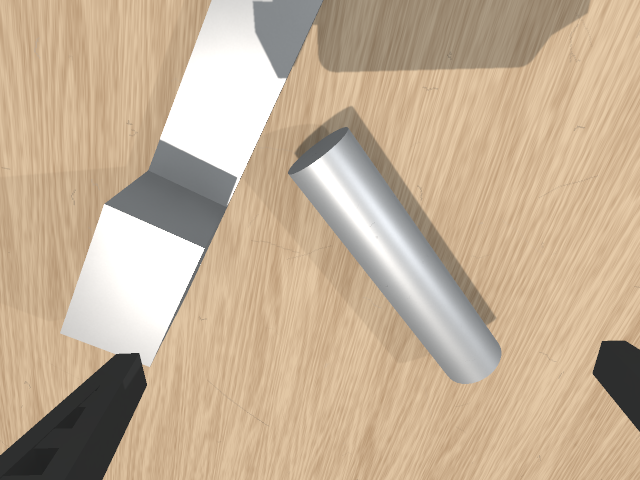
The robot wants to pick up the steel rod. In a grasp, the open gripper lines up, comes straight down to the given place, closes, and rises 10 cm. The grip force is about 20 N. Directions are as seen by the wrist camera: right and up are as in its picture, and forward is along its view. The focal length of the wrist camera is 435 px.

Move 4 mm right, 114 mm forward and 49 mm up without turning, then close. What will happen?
It swings in the fingers, since they grip too far from its center of mass.

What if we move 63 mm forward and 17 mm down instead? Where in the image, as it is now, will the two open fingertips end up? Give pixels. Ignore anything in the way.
[222, 362] and [472, 356]

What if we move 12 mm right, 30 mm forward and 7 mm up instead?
[242, 303] and [569, 295]

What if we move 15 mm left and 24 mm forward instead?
[122, 339] and [469, 329]

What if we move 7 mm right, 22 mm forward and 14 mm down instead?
[212, 401] and [566, 391]
